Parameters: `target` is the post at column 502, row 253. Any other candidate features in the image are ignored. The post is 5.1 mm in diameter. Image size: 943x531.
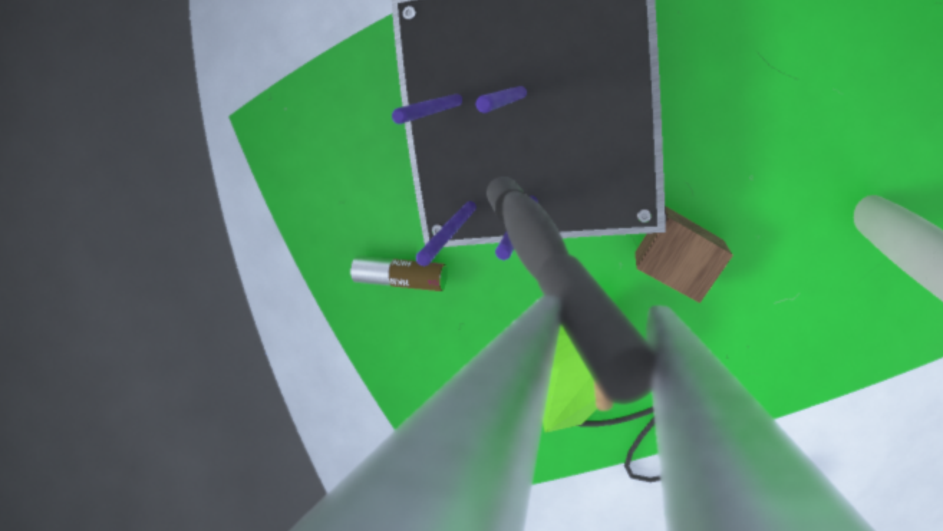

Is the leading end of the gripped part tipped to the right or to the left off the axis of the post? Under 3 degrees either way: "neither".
left

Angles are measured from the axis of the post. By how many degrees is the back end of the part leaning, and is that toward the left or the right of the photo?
21°, toward the right.

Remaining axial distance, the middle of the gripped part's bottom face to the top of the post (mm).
7 mm

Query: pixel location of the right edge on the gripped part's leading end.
(518,190)

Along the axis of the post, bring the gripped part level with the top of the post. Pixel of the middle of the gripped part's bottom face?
(507,186)

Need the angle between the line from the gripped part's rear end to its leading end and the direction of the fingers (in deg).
21

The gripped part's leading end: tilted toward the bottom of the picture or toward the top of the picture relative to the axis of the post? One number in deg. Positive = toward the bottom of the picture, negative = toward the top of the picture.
-1

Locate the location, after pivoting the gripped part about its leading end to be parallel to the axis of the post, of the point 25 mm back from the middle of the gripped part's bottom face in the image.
(482,217)

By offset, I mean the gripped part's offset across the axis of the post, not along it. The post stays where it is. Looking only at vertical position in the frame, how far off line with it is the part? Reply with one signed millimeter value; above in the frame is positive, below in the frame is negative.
+21 mm

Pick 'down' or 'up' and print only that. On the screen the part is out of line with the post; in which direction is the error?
up

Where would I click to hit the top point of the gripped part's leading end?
(501,176)
